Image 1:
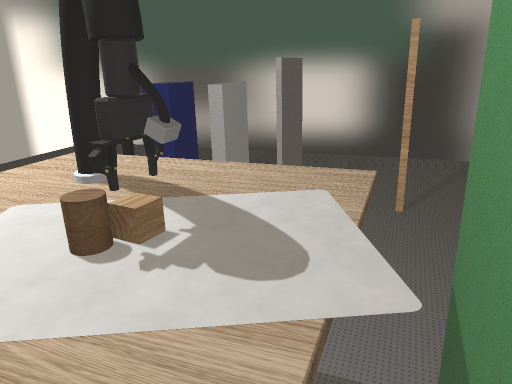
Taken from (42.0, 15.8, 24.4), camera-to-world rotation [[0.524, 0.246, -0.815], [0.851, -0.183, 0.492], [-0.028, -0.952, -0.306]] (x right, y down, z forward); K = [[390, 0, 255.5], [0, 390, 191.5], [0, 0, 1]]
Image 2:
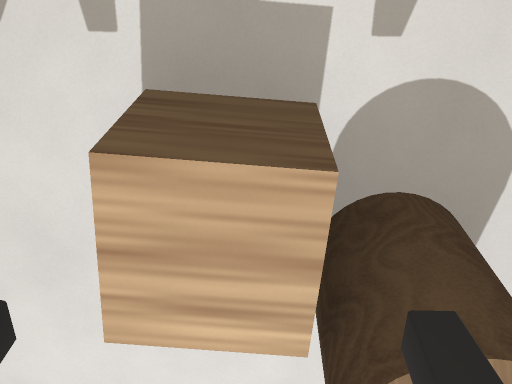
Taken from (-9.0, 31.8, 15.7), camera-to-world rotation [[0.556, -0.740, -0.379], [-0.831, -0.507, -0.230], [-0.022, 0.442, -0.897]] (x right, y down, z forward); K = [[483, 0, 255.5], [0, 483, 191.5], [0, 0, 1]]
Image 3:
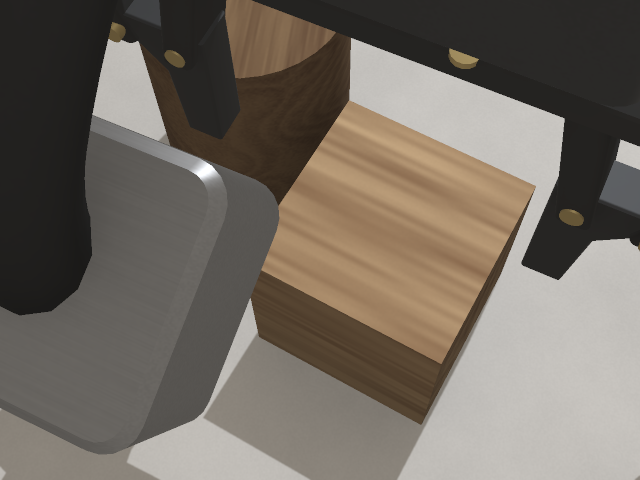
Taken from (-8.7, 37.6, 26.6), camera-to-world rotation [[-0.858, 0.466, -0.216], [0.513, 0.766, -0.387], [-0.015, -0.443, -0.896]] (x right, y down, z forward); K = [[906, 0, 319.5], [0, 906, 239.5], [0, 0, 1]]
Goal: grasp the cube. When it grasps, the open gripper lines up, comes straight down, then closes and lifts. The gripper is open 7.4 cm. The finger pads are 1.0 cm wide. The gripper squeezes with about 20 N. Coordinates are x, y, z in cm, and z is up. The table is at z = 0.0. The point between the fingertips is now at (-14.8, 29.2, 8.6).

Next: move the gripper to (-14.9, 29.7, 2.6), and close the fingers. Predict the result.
It's held firmly, and lifts cleanly.

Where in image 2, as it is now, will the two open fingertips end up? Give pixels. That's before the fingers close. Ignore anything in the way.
(91, 179) and (338, 184)

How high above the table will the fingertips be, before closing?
2.6 cm

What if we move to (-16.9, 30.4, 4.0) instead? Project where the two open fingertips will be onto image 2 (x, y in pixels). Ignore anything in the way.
(23, 239) and (282, 245)
